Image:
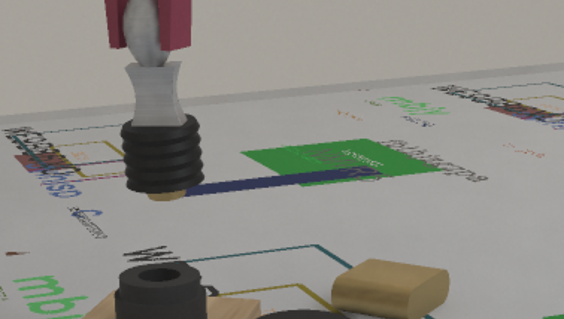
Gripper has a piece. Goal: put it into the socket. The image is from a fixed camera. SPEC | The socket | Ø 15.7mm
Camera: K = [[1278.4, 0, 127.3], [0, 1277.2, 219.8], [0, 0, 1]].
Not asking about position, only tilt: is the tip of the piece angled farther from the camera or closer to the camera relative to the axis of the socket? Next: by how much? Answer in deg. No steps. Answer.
Farther, 5°
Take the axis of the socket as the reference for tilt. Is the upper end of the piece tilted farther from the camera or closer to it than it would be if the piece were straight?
closer
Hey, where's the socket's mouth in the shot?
(159, 274)
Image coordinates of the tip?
(166, 195)
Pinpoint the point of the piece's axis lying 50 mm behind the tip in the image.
(152, 57)
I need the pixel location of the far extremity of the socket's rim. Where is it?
(159, 268)
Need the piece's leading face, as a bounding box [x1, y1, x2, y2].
[148, 189, 185, 201]
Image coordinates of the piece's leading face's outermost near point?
(167, 201)
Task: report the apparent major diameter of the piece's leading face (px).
37 px
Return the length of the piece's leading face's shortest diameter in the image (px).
12 px
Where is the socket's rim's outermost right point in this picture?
(181, 274)
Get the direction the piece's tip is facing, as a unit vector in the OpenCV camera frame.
[0.11, 0.94, 0.34]
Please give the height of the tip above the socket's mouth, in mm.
30.3 mm
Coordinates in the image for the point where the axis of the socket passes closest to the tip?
(155, 193)
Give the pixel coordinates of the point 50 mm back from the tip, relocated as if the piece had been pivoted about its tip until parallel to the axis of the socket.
(160, 54)
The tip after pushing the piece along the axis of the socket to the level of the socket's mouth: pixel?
(170, 276)
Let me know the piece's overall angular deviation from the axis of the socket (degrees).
6°
